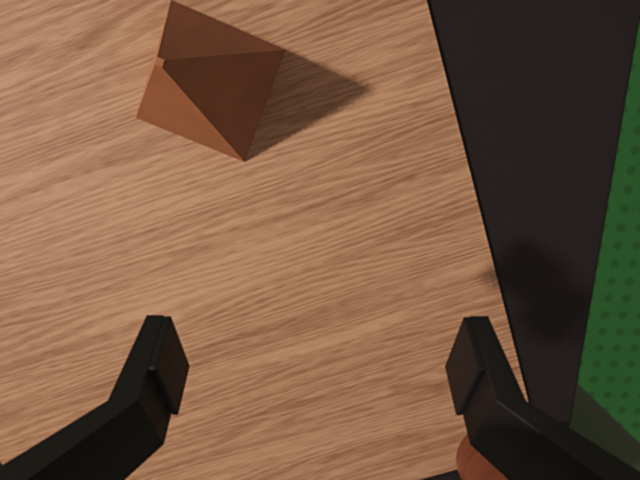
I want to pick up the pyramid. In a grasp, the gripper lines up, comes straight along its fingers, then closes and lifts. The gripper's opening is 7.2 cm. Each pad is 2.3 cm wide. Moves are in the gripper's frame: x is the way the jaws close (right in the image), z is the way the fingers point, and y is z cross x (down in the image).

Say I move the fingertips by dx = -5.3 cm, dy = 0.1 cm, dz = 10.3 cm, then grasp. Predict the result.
It slips out as the fingers close.

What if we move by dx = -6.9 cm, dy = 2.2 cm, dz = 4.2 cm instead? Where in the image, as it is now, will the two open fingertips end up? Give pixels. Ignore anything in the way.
(30, 276) and (226, 277)

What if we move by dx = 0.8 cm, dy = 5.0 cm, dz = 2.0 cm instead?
(242, 370) and (433, 370)

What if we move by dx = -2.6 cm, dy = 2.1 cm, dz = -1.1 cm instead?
(94, 418) and (352, 419)

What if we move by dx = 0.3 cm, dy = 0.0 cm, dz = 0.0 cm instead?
(194, 341) and (465, 342)

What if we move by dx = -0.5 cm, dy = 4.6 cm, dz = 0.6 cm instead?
(197, 402) and (406, 402)

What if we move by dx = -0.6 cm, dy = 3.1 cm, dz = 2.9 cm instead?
(202, 320) and (401, 320)

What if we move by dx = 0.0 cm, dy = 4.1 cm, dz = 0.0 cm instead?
(207, 413) and (426, 413)

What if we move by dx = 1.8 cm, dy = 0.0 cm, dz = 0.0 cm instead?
(247, 342) and (518, 342)
